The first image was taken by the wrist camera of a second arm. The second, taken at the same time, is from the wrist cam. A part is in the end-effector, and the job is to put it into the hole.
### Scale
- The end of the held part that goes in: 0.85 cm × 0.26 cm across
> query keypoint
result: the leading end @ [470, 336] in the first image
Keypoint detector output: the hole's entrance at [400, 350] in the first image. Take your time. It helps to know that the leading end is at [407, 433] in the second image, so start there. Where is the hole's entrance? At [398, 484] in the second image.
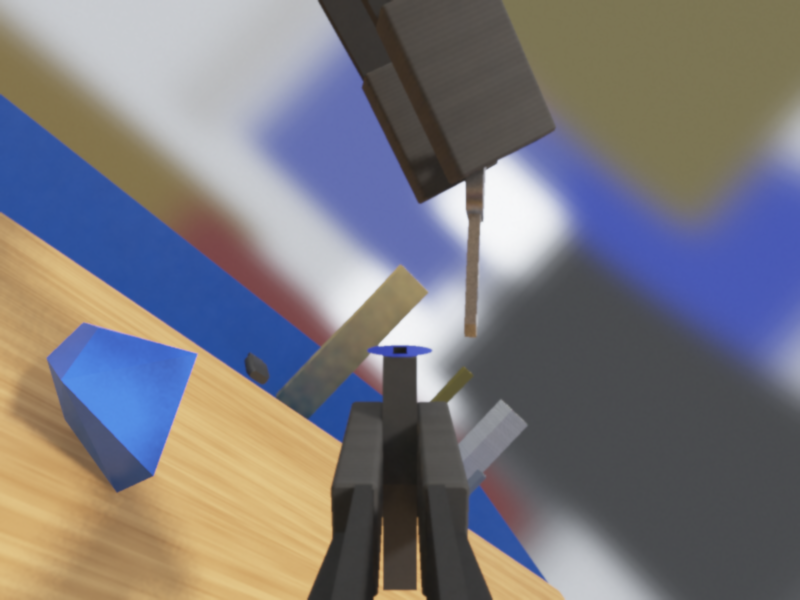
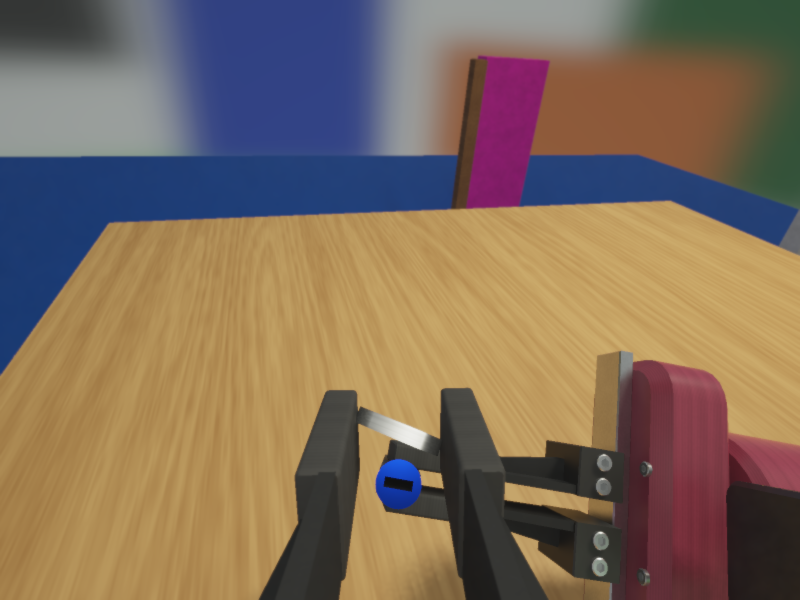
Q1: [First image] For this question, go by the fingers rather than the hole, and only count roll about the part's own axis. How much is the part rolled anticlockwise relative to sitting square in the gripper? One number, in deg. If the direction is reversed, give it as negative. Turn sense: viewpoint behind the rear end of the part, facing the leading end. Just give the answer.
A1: -22.6
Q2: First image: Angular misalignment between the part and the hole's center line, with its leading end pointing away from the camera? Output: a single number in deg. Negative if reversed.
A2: -4.4
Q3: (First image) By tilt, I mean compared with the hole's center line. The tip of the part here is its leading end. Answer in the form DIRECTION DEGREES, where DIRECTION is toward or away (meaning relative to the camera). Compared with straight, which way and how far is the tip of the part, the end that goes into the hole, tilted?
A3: toward 4.4
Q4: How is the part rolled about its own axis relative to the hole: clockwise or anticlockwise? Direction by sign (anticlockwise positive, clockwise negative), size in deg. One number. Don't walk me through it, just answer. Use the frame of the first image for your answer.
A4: -11.9
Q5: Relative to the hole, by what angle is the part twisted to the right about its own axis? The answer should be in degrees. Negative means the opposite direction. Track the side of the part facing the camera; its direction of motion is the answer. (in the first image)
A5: -11.9
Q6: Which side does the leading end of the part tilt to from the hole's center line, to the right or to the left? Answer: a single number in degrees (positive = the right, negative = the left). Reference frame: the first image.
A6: -1.9
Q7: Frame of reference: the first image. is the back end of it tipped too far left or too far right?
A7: right
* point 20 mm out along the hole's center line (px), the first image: [400, 259]
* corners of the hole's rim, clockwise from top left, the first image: [393, 346], [406, 346], [407, 354], [392, 354]
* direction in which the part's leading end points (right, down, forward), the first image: [-0.04, 1.00, -0.01]
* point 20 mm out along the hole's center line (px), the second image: [398, 495]
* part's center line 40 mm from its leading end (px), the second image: [398, 430]
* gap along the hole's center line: 3.0 mm
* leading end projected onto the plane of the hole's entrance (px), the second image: [407, 433]
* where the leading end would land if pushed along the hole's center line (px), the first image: [470, 350]
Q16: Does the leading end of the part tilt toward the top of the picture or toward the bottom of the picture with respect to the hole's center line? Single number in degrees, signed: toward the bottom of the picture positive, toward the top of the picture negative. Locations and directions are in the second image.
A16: 2.9
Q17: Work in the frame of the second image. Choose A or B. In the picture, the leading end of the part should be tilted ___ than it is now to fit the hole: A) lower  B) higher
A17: B
